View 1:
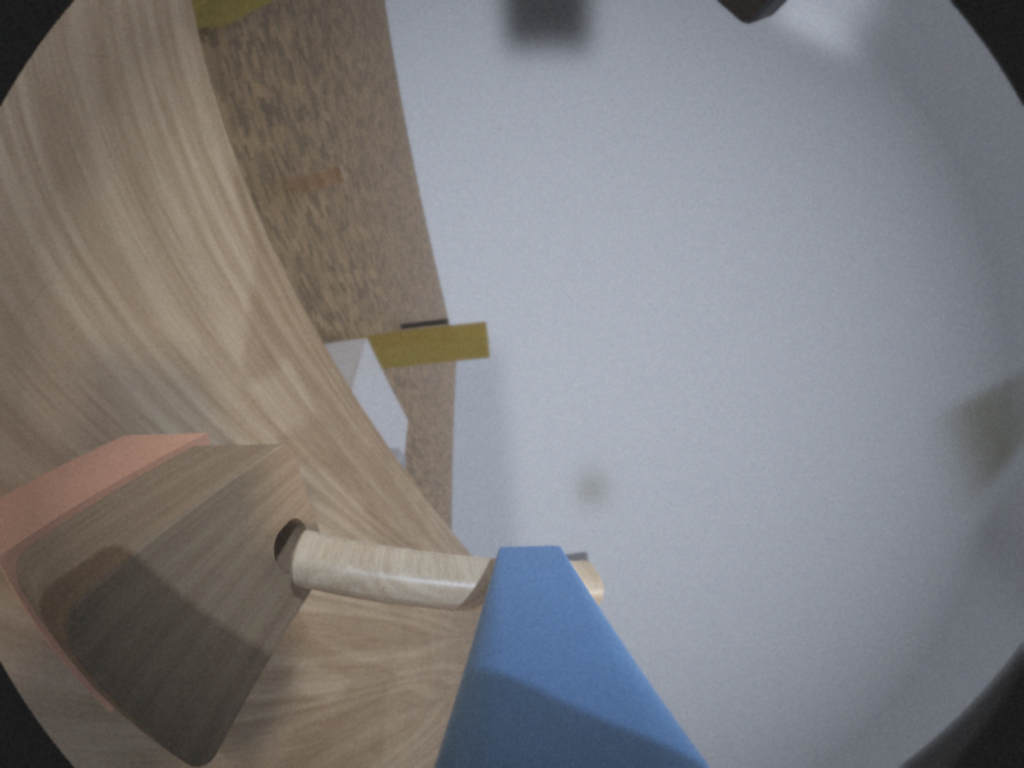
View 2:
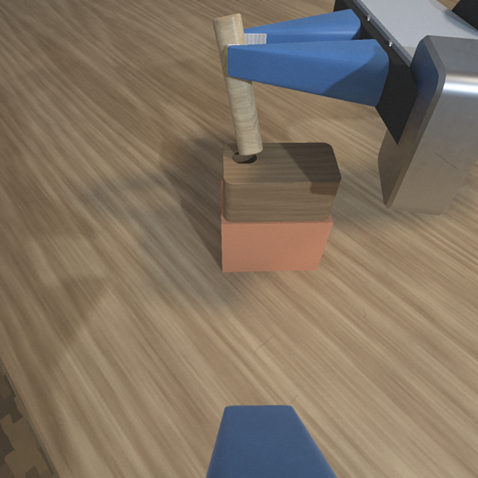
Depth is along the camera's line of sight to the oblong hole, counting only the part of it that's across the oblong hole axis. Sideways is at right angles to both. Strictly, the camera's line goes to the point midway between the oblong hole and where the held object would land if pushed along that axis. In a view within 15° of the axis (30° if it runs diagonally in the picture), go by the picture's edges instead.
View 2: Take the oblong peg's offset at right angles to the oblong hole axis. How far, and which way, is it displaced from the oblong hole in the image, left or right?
4 mm right
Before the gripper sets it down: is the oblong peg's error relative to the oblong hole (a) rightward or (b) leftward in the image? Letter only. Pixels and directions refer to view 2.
a
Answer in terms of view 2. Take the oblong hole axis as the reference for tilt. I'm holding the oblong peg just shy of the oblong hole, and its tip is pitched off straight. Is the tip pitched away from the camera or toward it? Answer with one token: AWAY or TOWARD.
TOWARD
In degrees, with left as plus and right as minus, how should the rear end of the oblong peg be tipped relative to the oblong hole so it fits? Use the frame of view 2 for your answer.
-13°
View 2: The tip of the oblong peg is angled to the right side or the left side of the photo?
It is angled to the right side.
